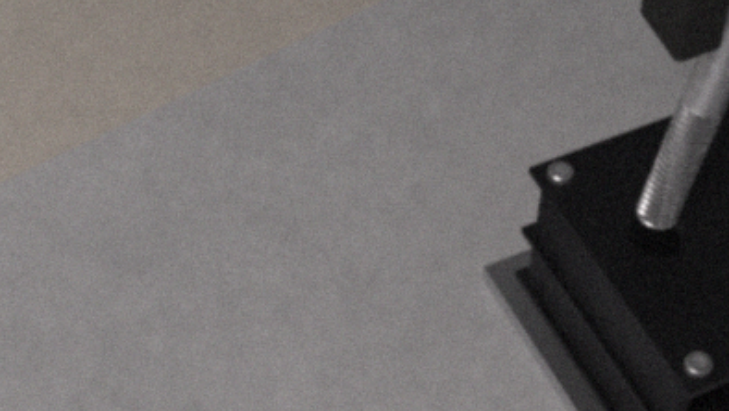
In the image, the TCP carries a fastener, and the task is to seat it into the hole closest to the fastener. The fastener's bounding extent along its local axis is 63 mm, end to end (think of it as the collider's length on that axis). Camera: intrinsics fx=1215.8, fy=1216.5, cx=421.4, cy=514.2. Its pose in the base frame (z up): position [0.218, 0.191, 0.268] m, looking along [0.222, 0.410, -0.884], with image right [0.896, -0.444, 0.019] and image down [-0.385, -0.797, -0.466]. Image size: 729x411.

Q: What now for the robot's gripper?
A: Swing the fastener's top 6° left and 6° toward the camera, pivoting on its leading end. Move the fastener 2 mm right and 4 mm toward the camera. Then push it straight in.

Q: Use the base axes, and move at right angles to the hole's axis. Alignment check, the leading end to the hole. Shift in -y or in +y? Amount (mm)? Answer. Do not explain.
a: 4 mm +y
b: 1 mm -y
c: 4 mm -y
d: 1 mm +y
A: c

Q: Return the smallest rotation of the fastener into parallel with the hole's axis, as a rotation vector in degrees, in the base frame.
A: [0, -8, 0]

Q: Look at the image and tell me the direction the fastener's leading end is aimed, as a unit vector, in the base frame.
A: [-0.14, 0.00, -0.99]

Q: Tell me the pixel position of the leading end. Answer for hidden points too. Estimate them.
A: x=656, y=215

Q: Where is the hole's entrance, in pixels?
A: x=659, y=237

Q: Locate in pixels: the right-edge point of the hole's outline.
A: x=681, y=243

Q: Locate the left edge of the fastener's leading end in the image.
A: x=636, y=208

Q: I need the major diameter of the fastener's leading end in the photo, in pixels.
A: 41

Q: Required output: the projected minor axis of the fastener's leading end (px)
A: 28

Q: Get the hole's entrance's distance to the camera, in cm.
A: 29.9 cm

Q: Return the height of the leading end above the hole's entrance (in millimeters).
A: 3

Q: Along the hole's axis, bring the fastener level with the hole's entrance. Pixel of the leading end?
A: x=654, y=222

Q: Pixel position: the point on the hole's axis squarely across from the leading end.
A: x=661, y=230

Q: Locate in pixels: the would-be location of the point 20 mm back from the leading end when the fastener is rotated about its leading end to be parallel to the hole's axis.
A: x=673, y=152
